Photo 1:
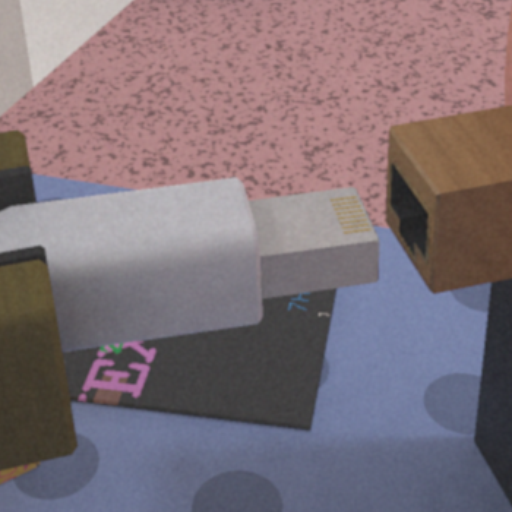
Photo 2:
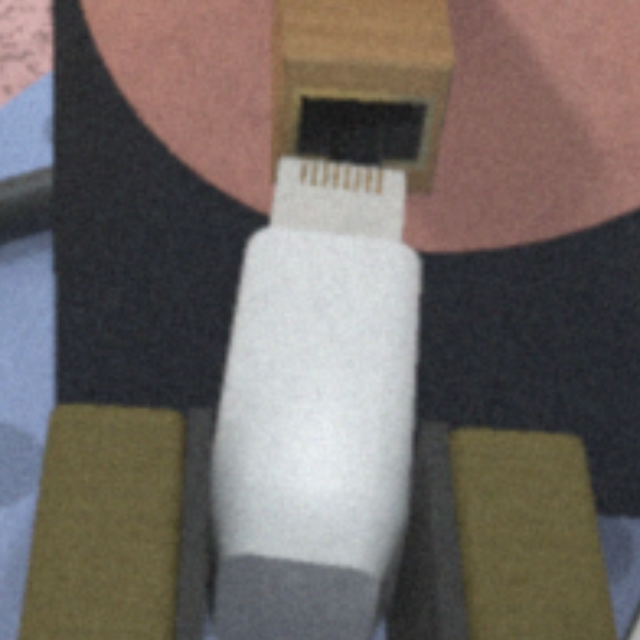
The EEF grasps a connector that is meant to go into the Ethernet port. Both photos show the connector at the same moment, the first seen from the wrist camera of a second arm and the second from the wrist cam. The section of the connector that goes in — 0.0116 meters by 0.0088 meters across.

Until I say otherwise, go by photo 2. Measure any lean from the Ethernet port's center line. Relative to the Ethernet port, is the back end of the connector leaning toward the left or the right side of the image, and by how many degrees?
Toward the left side, 5 degrees
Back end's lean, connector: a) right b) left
b
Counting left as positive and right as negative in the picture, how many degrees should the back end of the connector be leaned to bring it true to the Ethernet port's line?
-5°
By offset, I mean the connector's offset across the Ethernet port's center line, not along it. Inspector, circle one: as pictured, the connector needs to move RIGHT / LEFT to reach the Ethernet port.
Right
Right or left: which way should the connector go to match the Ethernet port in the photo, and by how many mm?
Right, 2 mm
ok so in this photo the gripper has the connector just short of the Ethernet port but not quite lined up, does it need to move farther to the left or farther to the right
farther to the right
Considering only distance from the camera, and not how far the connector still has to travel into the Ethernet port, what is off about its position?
It is too far from the camera
